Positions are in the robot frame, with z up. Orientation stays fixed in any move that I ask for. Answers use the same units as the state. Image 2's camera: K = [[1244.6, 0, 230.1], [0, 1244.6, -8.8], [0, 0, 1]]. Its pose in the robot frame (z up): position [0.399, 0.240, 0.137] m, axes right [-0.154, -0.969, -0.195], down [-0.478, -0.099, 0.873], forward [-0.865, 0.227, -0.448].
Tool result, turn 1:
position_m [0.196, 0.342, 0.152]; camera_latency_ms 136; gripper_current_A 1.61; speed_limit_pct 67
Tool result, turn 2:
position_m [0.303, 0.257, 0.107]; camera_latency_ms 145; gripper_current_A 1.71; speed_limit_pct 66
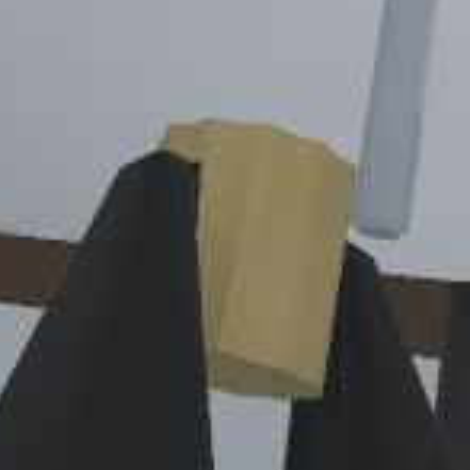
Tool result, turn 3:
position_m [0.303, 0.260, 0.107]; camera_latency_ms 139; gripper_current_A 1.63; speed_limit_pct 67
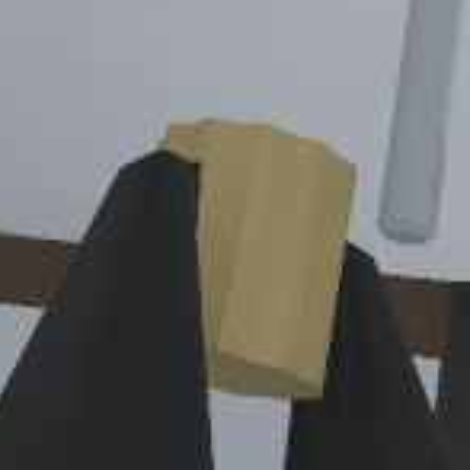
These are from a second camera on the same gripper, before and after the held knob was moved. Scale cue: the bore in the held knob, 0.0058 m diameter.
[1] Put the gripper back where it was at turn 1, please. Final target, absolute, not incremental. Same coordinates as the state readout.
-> [0.196, 0.342, 0.152]
